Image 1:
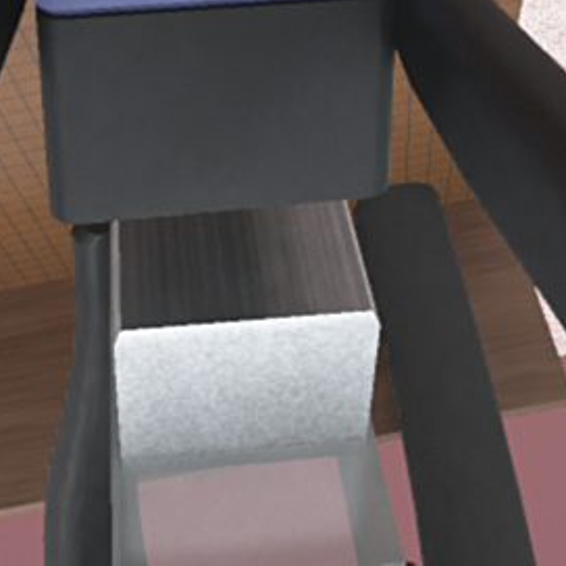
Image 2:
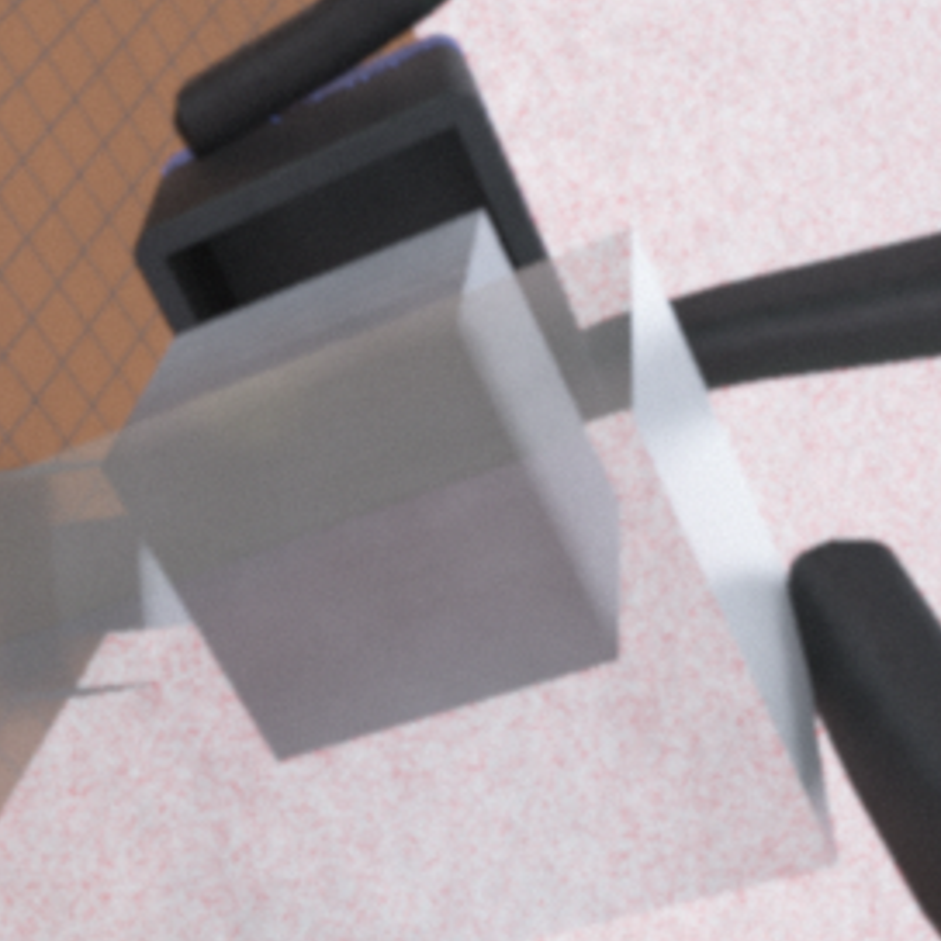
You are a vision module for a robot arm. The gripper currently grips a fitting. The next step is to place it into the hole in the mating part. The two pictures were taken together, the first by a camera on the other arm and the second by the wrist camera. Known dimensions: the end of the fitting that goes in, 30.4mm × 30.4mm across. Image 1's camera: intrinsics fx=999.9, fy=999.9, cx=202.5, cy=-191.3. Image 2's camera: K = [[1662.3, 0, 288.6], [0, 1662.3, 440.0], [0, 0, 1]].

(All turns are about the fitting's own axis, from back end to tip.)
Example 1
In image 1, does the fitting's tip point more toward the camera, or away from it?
toward

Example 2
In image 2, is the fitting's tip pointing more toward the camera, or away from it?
away

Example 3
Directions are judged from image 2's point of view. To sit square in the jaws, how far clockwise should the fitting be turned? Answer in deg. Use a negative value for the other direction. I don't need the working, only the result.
27
